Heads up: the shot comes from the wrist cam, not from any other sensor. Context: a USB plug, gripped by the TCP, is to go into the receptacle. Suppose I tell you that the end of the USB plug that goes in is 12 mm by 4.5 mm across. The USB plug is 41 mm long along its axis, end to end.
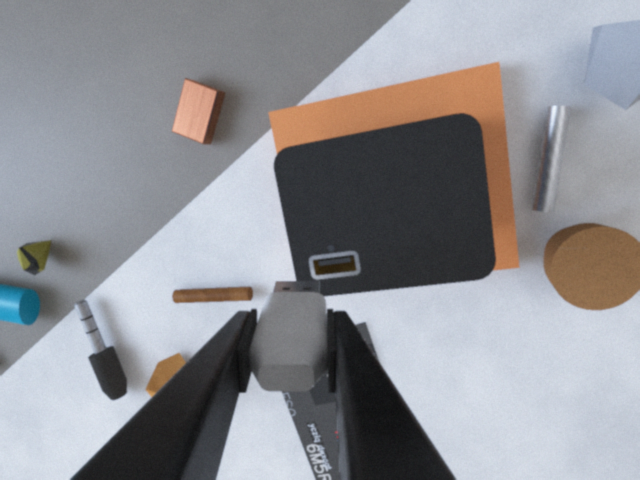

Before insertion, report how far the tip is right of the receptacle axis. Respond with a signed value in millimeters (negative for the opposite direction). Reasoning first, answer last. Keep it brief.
Tip at (297, 288), receptacle at (334, 265)
Gap along the axis ≈ 11.5 mm
Pushed straight in, it lands at (307, 275)
Its miss has a component of 26.7 px left
Scale that way ≈ 3.35 px/mm
Offset = 26.7 / 3.35 = 8.0 mm
So: -8.0

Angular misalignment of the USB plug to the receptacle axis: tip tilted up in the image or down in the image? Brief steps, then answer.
Tip at (297, 288)
30 mm back along its center line: (290, 345)
If it were straight, that would be at (260, 337)
The difference has a component of 6.9 px down in the image
At about 4.54 px/mm, that's 6.9 / 4.54 = 1.5 mm
Its tail end leans asin(1.5 / 30) = 3° that way, so its tip points up in the image
So: up

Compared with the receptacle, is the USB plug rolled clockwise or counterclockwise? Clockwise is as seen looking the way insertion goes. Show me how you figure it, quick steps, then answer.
Across its tip, its midline runs from (275, 288) to (320, 288)
Matched to the receptacle, that would run from (276, 292) to (319, 284)
So it's rolled about 11° clockwise
So: clockwise

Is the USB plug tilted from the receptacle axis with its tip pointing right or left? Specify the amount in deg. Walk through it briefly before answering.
Tip at (297, 288)
30 mm back along its center line: (290, 345)
If it were straight, that would be at (260, 337)
The difference has a component of 29.1 px right
At about 4.75 px/mm, that's 29.1 / 4.75 = 6.1 mm
Its tail end leans asin(6.1 / 30) = 12° that way, so its tip points left
So: left, 12°

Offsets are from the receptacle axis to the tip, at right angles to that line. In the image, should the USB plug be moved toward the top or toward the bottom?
Top

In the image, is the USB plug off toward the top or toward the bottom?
Bottom

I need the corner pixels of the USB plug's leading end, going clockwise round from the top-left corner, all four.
(275, 280), (320, 280), (320, 295), (275, 295)

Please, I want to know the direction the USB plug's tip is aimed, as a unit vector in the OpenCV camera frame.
[0.00, -0.28, 0.96]

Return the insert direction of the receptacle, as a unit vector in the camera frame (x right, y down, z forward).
[0.20, -0.22, 0.95]

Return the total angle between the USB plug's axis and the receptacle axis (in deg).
12°
